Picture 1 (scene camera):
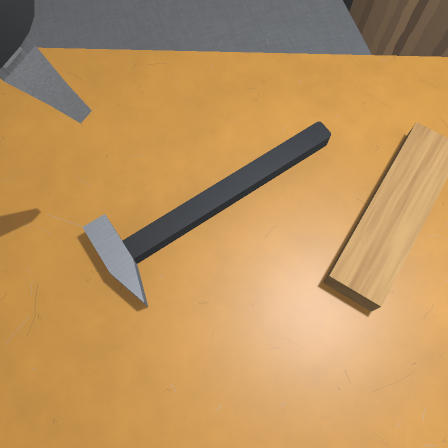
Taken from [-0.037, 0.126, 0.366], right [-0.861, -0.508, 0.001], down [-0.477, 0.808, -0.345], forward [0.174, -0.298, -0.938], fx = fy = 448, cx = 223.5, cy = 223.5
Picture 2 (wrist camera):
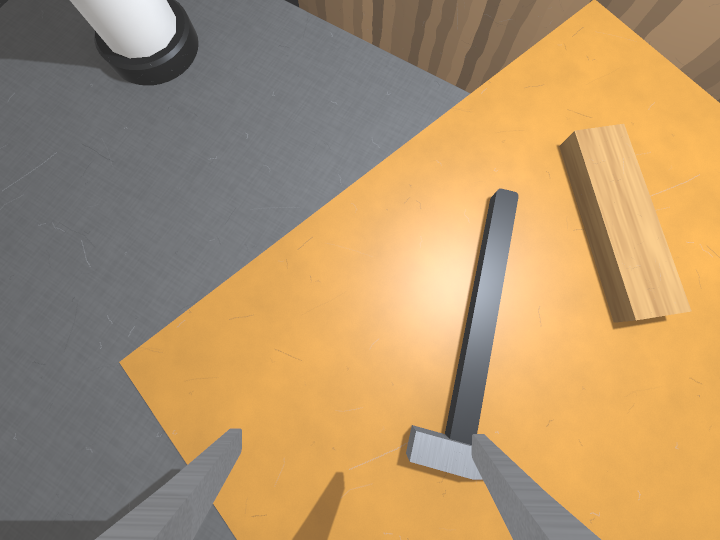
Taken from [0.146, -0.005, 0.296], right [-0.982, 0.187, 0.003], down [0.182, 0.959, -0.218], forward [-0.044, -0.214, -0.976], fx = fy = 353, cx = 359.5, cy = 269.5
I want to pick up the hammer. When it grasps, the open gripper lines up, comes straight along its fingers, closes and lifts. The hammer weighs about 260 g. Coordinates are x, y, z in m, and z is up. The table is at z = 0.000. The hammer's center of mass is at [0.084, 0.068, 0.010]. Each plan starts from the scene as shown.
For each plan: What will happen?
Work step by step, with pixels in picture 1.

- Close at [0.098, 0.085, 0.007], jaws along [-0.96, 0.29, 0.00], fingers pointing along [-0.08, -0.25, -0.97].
Open fingertips: [76, 217] and [143, 295]
Their height above the table: 0.007 m
Way in: a finger hits the hammer at [136, 295].
Answer: A finger hits the hammer on the way in.

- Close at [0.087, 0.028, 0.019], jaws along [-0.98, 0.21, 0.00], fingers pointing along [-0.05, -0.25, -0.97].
Open fingertips: [118, 169] and [194, 236]
Their height above the table: 0.019 m
Way in: clear.
Between the pads: nothing. They close 0.002 m short of it.
Answer: The fingers miss it, and close on air.
